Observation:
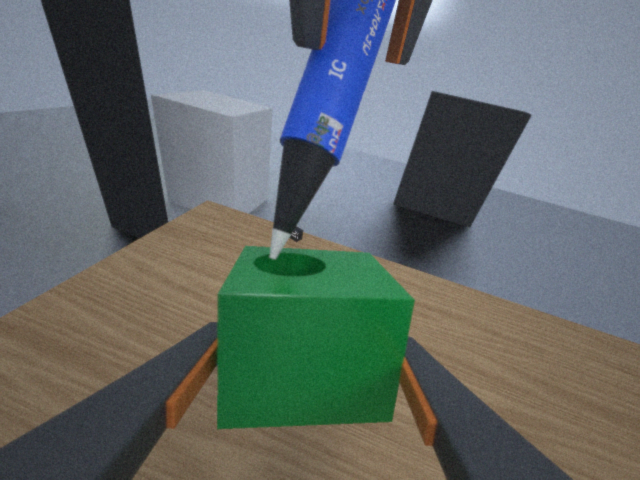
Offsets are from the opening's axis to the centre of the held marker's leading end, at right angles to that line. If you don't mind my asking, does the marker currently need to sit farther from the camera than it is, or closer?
closer
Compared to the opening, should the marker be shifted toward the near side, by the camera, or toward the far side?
Toward the near side, 1.9 mm.
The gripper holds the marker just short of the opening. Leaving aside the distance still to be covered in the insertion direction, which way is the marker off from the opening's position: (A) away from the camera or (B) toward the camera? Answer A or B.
A
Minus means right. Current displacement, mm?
5.3 mm
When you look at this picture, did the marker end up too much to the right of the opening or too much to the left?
left
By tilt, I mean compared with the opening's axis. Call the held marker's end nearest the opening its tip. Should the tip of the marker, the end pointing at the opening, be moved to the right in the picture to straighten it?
Yes
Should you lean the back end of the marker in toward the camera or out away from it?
toward
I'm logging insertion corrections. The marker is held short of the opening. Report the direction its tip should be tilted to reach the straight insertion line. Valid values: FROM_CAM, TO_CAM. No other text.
FROM_CAM
